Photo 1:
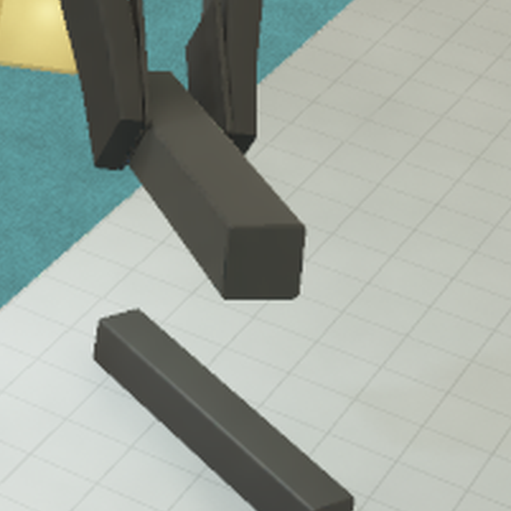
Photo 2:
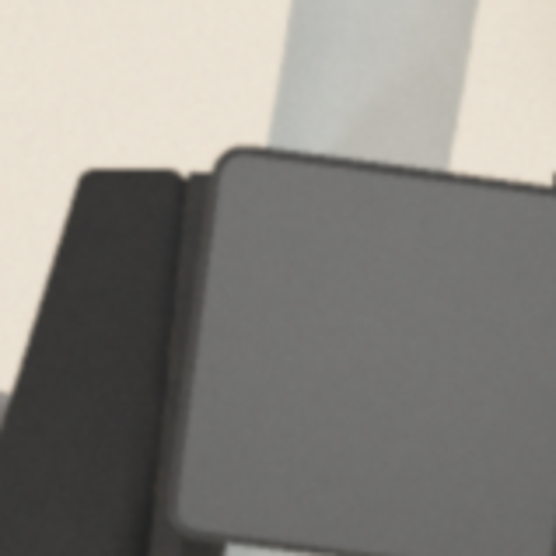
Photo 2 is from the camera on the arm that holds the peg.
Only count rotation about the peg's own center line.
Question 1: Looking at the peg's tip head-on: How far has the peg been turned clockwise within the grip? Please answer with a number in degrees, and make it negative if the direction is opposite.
-8

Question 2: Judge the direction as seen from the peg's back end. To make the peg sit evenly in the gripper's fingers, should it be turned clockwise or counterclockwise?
counterclockwise

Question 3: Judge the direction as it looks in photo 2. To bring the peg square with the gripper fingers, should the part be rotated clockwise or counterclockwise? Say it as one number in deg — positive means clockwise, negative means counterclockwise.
-8
